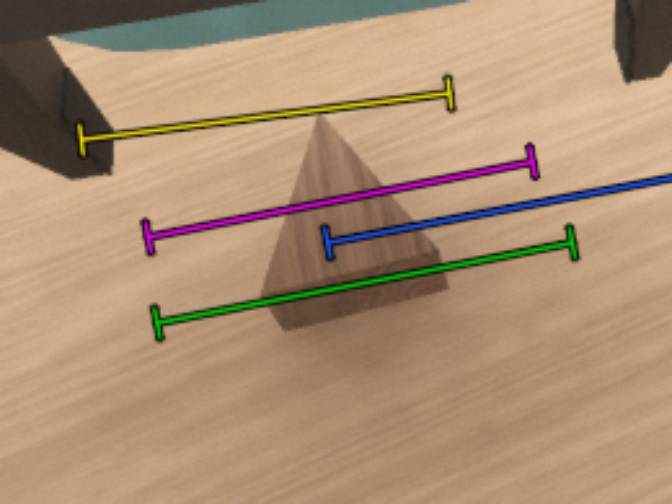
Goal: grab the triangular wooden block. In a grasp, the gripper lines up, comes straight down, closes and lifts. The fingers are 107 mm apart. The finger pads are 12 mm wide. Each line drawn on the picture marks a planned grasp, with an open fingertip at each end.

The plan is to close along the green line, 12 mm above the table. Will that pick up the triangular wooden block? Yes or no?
Yes
